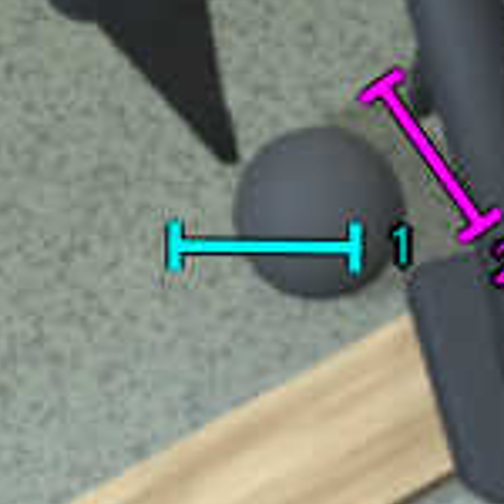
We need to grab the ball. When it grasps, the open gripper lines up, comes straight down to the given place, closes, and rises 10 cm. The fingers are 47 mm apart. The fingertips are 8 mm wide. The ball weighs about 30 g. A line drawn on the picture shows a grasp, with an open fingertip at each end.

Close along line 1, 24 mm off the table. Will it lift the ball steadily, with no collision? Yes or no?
No
